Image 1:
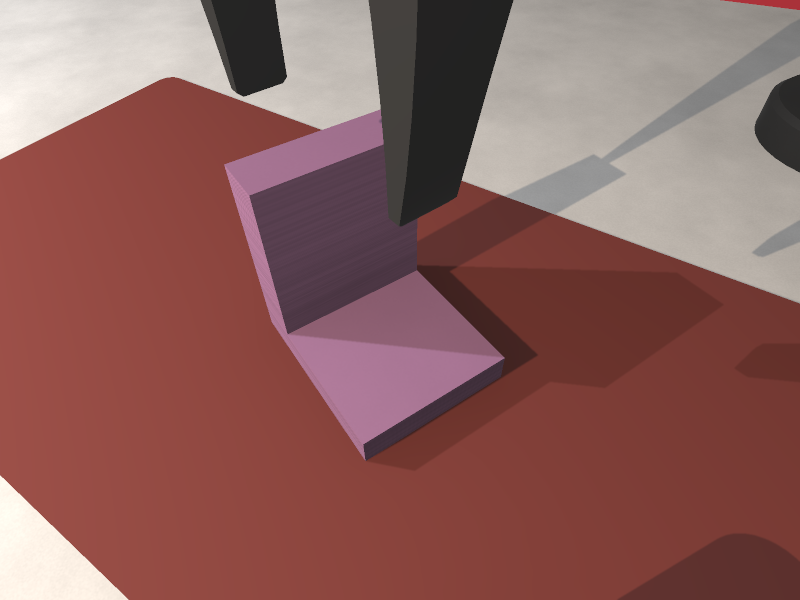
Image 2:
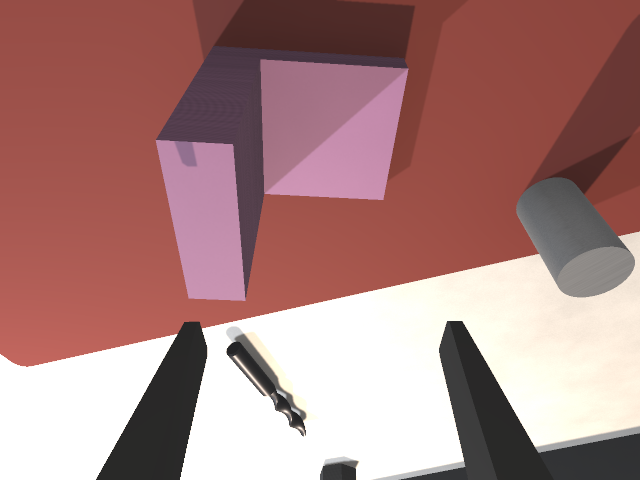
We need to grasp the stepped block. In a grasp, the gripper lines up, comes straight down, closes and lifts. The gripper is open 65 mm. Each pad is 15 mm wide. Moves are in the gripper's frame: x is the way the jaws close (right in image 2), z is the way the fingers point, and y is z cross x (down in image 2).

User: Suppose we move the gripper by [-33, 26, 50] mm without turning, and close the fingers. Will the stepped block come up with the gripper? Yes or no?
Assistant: No

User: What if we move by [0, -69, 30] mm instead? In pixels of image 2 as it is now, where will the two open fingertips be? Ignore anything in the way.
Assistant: [173, 33] and [470, 30]

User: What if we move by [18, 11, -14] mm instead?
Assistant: [268, 404] and [515, 403]

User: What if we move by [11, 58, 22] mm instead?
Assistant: [270, 378] and [433, 378]

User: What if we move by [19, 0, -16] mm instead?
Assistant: [267, 387] and [534, 386]

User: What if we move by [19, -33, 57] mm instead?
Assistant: [280, 128] and [482, 127]

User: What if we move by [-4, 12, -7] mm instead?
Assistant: [192, 383] and [426, 383]

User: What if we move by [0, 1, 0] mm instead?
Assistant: [204, 338] and [442, 337]

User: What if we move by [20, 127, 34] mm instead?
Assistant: [300, 430] and [424, 429]
